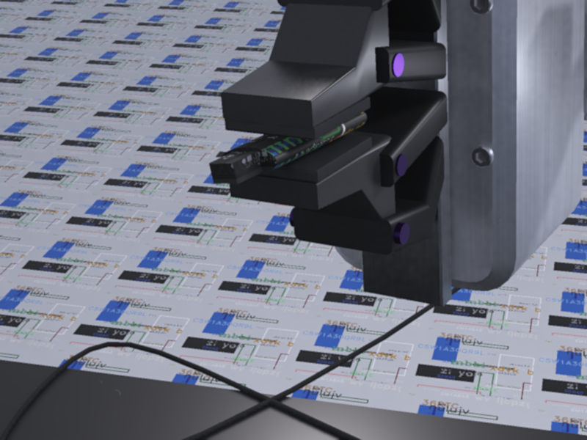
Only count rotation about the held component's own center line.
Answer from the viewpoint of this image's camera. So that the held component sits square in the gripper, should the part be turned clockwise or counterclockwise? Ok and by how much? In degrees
9° clockwise

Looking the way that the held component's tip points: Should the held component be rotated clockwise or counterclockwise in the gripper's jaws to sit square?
counterclockwise
